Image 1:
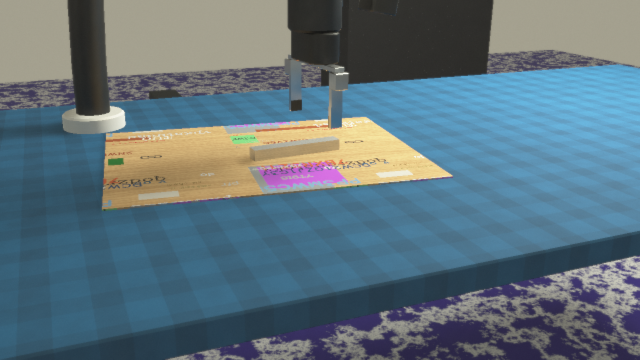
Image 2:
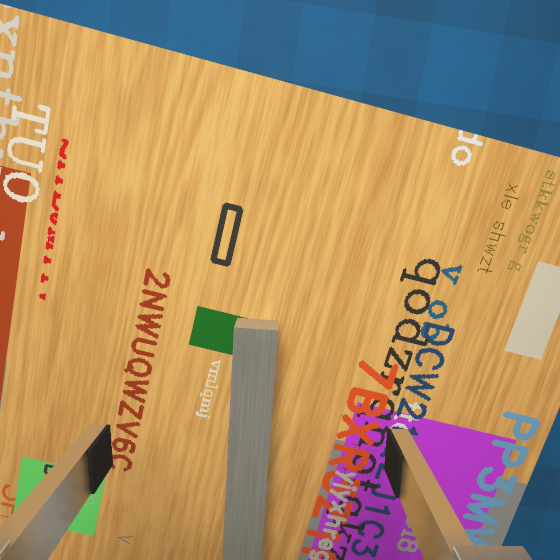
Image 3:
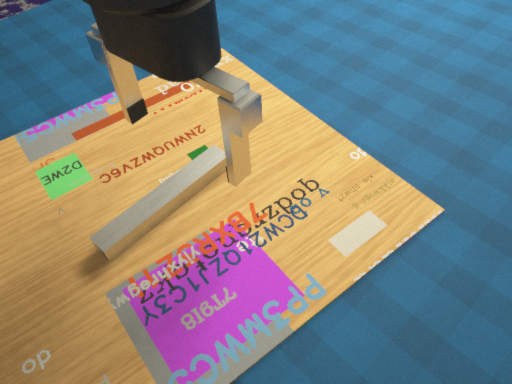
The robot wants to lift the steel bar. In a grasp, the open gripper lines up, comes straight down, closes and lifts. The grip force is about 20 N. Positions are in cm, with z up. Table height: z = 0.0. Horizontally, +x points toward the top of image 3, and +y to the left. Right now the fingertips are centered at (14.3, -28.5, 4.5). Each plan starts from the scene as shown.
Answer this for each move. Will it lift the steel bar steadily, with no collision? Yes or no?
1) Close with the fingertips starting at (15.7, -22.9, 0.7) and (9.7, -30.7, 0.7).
Yes
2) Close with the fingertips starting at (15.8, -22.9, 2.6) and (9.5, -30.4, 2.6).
No
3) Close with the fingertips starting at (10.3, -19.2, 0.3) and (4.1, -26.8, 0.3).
Yes
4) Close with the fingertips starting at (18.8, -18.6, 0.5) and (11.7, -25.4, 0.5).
No
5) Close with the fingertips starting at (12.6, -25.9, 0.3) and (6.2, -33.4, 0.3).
No
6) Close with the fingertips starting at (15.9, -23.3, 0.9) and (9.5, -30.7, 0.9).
Yes
